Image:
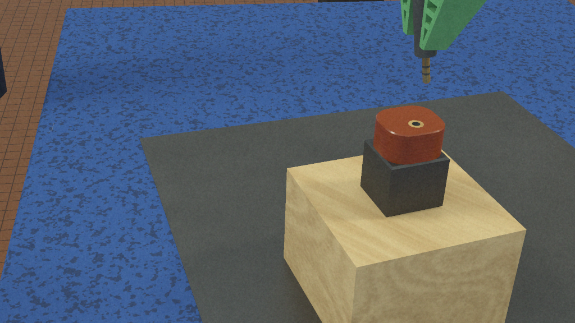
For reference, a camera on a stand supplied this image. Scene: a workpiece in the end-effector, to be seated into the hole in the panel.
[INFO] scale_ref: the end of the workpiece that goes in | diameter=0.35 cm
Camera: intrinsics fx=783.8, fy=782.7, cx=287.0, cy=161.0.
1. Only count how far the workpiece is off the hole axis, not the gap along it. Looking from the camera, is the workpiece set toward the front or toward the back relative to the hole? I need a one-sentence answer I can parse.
It is set toward the back.
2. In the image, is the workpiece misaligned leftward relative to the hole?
No
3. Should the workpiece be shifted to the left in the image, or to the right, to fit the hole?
It should be shifted to the left.
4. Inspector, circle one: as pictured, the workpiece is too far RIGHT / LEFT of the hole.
Right
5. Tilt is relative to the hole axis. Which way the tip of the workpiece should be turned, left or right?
It should be turned to the left.
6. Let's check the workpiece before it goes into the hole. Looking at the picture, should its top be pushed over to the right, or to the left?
Right
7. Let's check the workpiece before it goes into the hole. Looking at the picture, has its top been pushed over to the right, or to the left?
Left
